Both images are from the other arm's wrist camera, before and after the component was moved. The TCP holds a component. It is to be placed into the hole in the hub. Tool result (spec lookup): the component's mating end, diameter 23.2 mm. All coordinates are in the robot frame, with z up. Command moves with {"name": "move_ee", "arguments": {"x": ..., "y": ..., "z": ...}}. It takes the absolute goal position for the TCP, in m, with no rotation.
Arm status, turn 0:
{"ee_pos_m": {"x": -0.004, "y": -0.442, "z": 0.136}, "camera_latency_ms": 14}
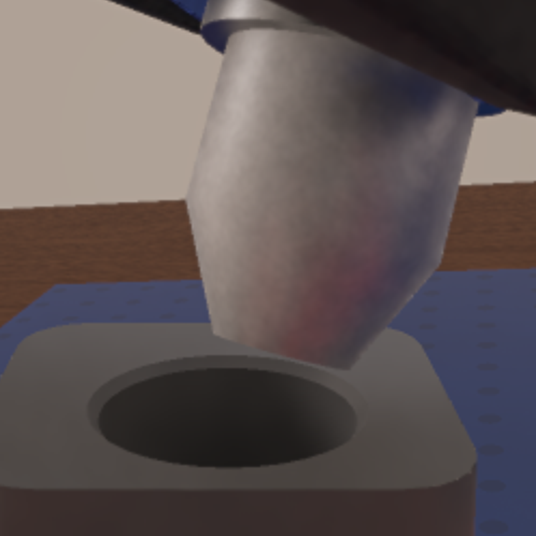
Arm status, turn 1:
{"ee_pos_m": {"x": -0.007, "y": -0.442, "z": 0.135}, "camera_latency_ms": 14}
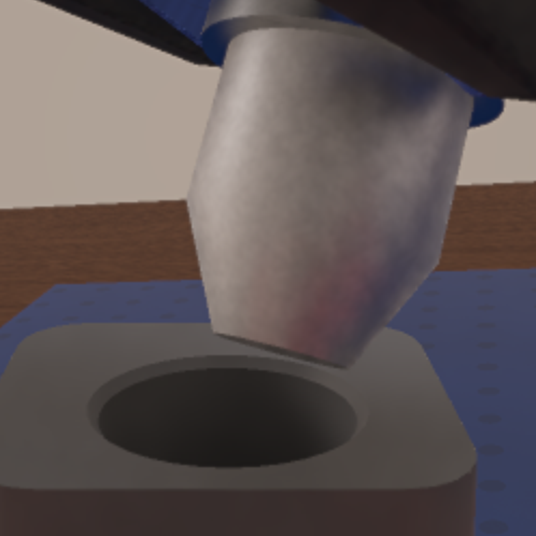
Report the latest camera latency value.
14 ms

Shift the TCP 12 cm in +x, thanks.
{"name": "move_ee", "arguments": {"x": 0.113, "y": -0.442, "z": 0.135}}
